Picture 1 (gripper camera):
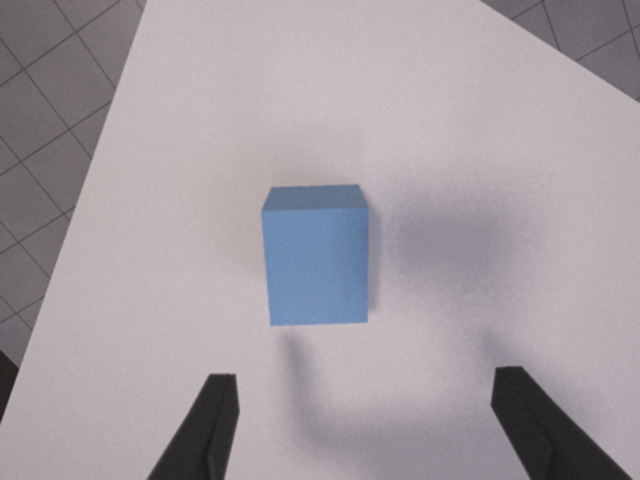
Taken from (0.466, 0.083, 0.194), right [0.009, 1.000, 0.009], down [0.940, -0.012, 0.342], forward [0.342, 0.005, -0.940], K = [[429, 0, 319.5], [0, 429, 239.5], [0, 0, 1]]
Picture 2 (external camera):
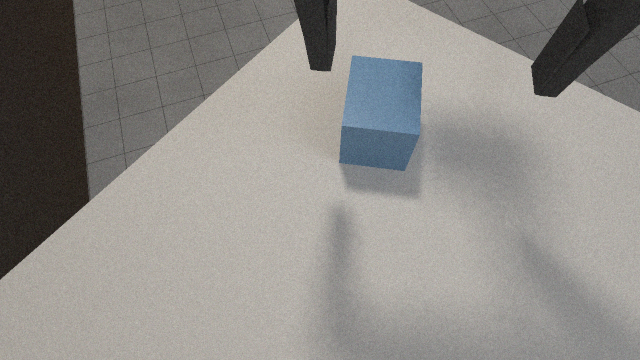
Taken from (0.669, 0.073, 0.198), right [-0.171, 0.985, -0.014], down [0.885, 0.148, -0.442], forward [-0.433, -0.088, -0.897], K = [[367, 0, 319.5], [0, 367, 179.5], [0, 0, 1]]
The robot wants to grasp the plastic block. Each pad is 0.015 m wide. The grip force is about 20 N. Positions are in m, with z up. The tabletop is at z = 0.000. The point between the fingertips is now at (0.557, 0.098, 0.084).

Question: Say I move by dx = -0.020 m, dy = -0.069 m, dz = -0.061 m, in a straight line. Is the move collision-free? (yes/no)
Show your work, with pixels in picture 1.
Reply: Path of the gripper's tip: (365, 389) to (190, 258)
Height above the table: 0.084 m to 0.022 m
After 0.068 m, a finger hits the plastic block at (332, 301).
Answer: no

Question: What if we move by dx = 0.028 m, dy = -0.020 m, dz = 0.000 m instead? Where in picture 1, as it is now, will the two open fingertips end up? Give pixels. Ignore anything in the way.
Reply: (185, 460) and (423, 454)

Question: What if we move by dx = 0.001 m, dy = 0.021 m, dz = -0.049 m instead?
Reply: (308, 315) and (497, 310)

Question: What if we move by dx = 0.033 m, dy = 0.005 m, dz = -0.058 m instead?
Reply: (274, 366) and (445, 362)

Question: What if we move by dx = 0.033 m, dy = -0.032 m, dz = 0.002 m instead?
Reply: (150, 478) and (388, 472)

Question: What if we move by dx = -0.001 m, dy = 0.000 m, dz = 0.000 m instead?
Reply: (238, 389) and (492, 383)

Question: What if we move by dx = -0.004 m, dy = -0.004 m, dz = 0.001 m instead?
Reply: (225, 385) and (483, 379)

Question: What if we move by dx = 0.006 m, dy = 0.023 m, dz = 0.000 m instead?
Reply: (312, 405) and (563, 399)
